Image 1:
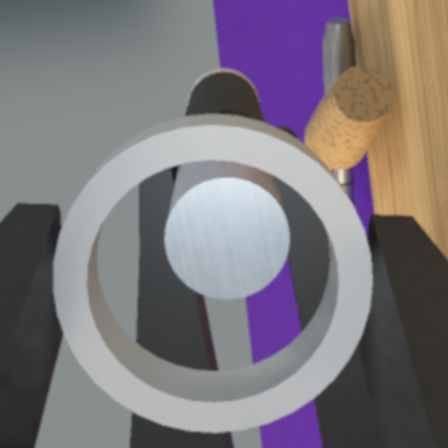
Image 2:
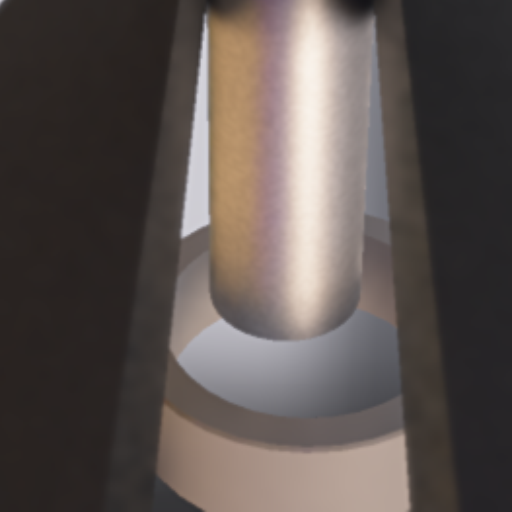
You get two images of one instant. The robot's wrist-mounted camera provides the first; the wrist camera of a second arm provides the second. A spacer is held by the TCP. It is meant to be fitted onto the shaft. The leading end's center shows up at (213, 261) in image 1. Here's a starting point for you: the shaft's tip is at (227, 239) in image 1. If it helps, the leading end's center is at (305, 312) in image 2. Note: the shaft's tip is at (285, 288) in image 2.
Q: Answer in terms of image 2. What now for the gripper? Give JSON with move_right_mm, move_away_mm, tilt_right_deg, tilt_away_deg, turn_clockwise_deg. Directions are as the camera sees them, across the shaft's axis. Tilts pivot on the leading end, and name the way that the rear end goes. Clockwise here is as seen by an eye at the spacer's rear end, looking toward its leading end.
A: {"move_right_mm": -1.9, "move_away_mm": 1.9, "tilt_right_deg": 0, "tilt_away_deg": 0, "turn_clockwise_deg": 0}
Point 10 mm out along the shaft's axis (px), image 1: (227, 263)
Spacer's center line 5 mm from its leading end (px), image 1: (213, 273)
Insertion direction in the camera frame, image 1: [0.00, -0.27, 0.96]
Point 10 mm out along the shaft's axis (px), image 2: (283, 374)
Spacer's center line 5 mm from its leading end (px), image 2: (304, 355)
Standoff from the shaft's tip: 1.0 mm
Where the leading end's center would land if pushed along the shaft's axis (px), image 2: (306, 303)
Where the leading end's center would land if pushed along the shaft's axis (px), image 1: (213, 259)
